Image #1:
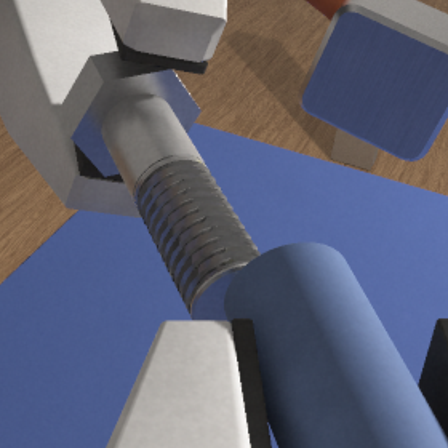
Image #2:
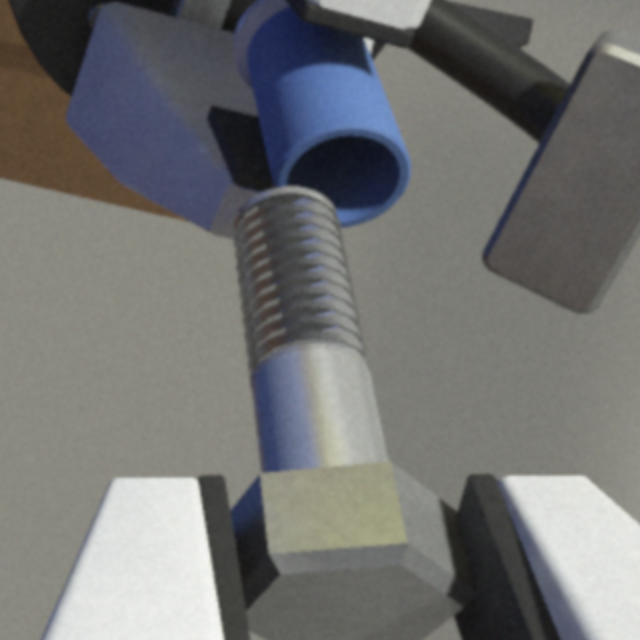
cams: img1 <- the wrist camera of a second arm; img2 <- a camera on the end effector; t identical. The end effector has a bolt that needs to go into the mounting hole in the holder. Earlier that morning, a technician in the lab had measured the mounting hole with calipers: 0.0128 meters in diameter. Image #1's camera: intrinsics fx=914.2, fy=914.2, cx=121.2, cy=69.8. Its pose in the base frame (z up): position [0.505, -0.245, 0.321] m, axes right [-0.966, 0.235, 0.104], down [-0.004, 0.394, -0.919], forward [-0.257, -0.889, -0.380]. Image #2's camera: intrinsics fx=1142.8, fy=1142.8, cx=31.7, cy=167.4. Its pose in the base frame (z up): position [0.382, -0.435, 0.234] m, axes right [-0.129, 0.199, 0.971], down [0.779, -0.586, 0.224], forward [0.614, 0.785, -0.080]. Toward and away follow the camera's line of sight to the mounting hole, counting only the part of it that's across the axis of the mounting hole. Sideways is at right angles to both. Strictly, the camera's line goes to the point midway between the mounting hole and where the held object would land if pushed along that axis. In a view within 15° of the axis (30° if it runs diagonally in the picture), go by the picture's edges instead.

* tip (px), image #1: (235, 300)
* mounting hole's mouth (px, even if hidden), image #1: (285, 288)
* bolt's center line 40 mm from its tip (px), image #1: (131, 114)
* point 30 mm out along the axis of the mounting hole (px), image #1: (211, 133)
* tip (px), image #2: (284, 220)
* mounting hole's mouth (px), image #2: (343, 180)
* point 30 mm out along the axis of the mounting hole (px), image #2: (403, 379)
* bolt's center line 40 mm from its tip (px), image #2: (337, 551)
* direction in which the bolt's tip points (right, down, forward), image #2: [0.04, -0.69, 0.72]
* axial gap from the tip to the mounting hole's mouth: 4.4 mm
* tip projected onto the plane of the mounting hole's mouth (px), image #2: (279, 196)
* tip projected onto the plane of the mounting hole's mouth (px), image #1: (246, 328)

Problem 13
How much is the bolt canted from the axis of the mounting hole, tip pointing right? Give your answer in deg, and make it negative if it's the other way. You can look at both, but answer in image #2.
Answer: 3

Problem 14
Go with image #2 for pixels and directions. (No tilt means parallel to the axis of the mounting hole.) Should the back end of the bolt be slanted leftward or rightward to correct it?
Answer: It should be slanted rightward.

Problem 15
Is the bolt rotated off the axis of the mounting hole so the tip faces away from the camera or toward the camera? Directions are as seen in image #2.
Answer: toward

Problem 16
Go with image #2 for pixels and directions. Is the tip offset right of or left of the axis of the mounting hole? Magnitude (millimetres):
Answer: left, 7.4 mm

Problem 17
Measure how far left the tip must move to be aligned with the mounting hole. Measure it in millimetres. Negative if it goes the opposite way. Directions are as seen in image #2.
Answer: -7.4

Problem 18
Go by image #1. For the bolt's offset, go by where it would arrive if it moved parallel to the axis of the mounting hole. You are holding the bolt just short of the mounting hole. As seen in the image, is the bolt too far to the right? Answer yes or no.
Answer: No

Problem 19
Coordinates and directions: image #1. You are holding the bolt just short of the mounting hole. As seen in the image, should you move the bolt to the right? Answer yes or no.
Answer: Yes
